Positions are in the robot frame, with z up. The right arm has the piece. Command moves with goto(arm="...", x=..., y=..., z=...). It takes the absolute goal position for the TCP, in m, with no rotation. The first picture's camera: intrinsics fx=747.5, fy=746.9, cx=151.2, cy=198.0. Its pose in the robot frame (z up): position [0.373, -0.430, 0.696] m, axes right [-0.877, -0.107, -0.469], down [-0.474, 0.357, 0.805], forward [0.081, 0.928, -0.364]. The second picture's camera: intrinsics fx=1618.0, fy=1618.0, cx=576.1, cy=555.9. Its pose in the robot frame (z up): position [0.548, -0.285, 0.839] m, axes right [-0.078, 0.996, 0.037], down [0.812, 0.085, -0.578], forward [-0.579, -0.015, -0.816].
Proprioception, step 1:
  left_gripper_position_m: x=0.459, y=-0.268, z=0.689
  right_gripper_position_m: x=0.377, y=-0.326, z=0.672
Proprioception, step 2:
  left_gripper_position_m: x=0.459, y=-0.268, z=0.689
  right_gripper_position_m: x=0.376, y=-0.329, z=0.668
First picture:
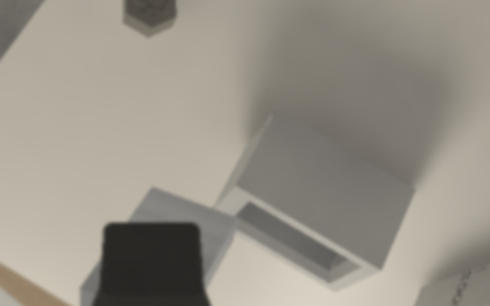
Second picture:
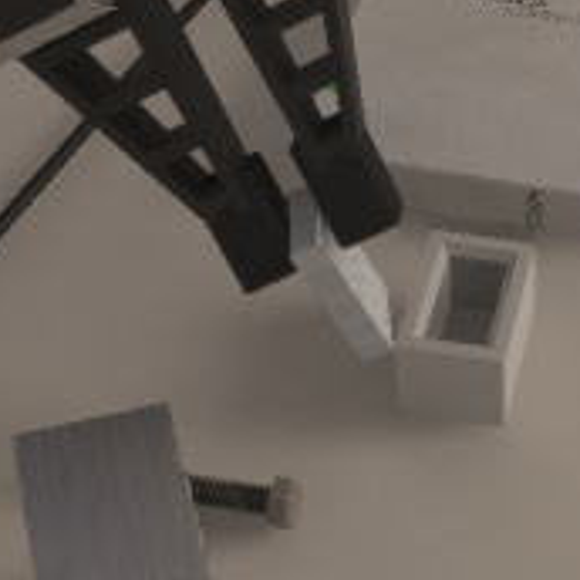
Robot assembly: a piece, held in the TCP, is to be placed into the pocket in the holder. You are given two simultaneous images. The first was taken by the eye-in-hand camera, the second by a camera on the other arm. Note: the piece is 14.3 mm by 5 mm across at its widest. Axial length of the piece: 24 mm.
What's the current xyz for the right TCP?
x=0.376, y=-0.329, z=0.668

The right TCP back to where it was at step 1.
goto(arm="right", x=0.377, y=-0.326, z=0.672)
